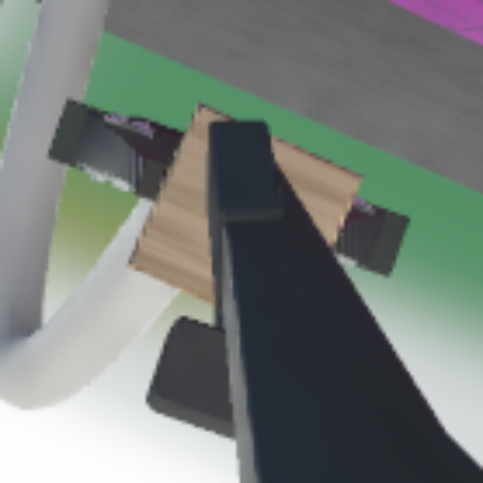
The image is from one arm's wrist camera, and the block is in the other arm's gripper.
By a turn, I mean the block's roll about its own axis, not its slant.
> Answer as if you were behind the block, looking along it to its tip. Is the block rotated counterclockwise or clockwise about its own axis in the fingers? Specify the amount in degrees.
counterclockwise, 5 degrees
